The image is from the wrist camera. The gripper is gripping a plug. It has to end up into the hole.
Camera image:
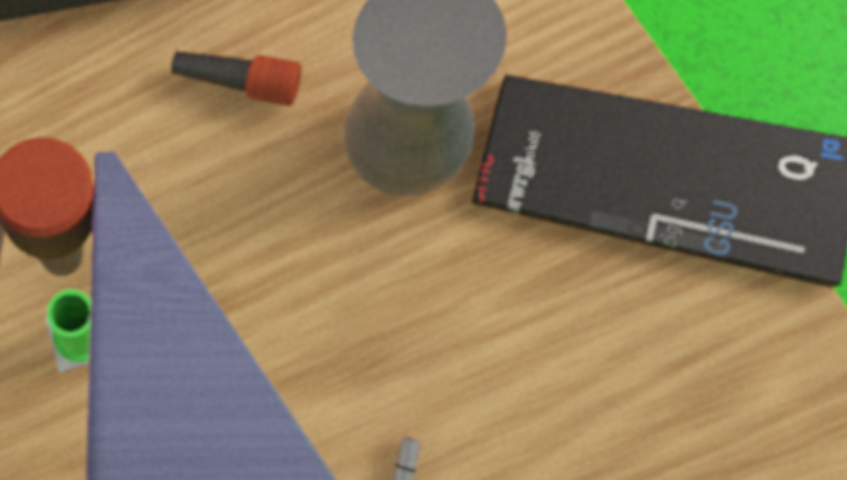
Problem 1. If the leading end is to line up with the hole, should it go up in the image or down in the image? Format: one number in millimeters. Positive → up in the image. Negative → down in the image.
3.2
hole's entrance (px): (70, 312)
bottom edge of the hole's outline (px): (70, 332)
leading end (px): (61, 255)
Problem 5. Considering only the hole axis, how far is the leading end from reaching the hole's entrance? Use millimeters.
Can't tell exactly when looking along the axis: roughly 69 to 96 mm. A side view would help.
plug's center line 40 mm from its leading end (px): (44, 196)
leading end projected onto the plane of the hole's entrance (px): (82, 323)
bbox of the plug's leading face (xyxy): [40, 234, 83, 276]
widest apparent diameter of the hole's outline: 39 px
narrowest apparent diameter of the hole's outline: 38 px
